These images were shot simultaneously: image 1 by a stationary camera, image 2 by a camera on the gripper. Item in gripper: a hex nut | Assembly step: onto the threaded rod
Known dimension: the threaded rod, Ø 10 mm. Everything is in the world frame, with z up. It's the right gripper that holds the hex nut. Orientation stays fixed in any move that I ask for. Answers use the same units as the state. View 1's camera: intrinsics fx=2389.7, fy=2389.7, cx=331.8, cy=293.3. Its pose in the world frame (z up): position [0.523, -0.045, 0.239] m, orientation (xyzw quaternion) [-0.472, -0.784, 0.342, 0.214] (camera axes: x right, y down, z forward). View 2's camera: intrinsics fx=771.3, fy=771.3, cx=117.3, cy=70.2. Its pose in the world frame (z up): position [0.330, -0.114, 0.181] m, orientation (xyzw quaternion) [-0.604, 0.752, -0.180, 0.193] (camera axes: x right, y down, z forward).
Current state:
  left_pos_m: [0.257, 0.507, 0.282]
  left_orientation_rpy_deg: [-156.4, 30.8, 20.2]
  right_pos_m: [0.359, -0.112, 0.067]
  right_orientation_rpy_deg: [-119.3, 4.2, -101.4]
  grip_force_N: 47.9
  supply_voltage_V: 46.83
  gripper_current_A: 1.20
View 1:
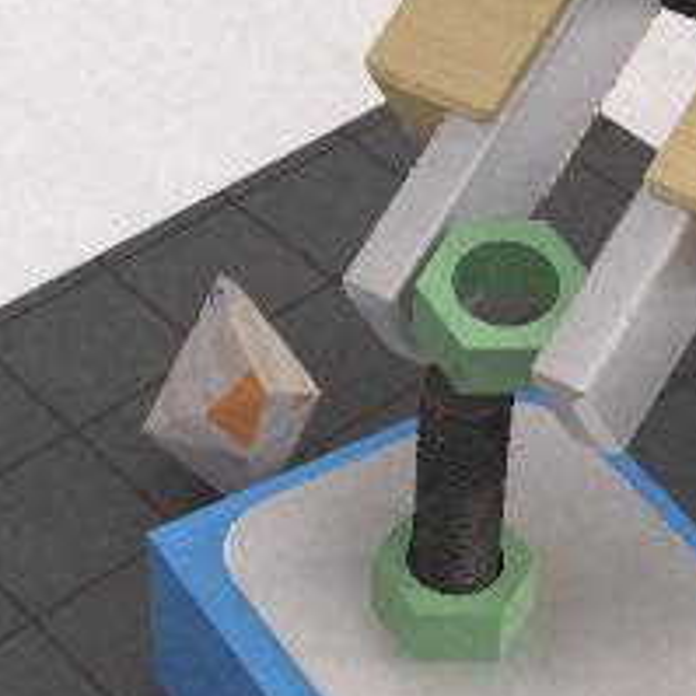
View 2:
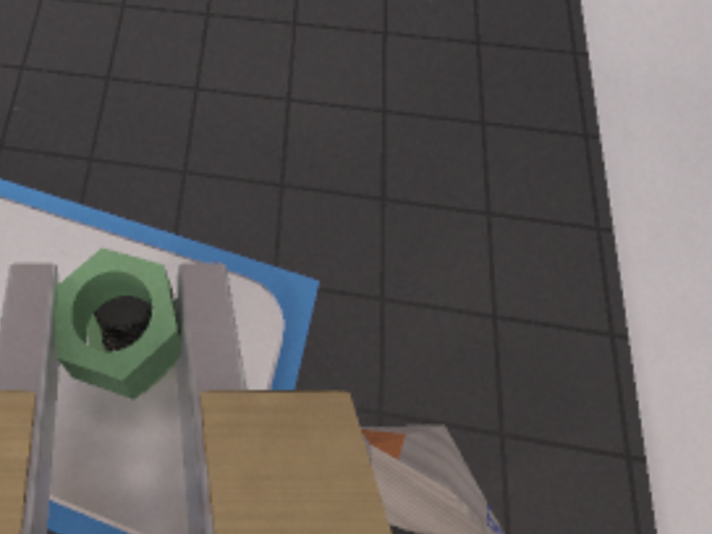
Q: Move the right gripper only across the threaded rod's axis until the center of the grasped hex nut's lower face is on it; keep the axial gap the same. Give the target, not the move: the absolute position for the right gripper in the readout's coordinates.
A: [0.365, -0.113, 0.067]

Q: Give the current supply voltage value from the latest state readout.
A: 46.83 V

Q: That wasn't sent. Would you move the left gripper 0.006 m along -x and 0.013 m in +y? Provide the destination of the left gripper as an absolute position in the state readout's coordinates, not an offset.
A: [0.251, 0.520, 0.282]
